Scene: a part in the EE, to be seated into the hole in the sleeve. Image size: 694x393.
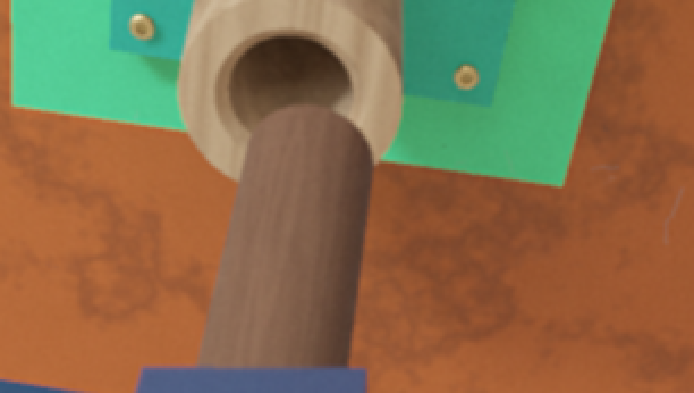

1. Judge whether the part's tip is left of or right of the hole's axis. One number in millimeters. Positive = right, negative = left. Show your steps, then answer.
Tip at (310, 162), hole at (290, 99)
Gap along the axis ≈ 11.7 mm
Pushed straight in, it lands at (313, 117)
Its miss has a component of 25.0 px right
Scale that way ≈ 7.25 px/mm
Offset = 25.0 / 7.25 = 3.4 mm
Answer: 3.4

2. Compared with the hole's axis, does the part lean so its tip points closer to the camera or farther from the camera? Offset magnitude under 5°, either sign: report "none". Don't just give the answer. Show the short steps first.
Tip at (310, 162)
30 mm back along its center line: (285, 301)
If it were straight, that would be at (298, 296)
The difference has a component of 7.1 px farther from the camera
At about 6.77 px/mm, that's 7.1 / 6.77 = 1.0 mm
Its tail end leans asin(1.0 / 30) = 2° that way, so its tip points closer to the camera
Answer: none

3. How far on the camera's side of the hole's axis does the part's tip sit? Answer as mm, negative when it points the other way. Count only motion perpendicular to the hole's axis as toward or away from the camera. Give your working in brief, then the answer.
Tip at (310, 162), hole at (290, 99)
Gap along the axis ≈ 11.7 mm
Pushed straight in, it lands at (313, 117)
Its miss has a component of 14.2 px farther from the camera
Scale that way ≈ 6.48 px/mm
Offset = 14.2 / 6.48 = 2.2 mm
Answer: -2.2

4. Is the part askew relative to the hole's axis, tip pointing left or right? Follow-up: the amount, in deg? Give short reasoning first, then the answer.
Tip at (310, 162)
30 mm back along its center line: (285, 301)
If it were straight, that would be at (298, 296)
The difference has a component of 13.2 px left
At about 8.36 px/mm, that's 13.2 / 8.36 = 1.6 mm
Its tail end leans asin(1.6 / 30) = 3° that way, so its tip points right
Answer: right, 3°
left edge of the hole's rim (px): (227, 92)
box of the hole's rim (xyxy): [227, 41, 353, 155]
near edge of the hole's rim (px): (295, 41)
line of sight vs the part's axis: 34°
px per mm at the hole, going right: 7.3
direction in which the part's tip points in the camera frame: [0.06, -0.72, 0.69]
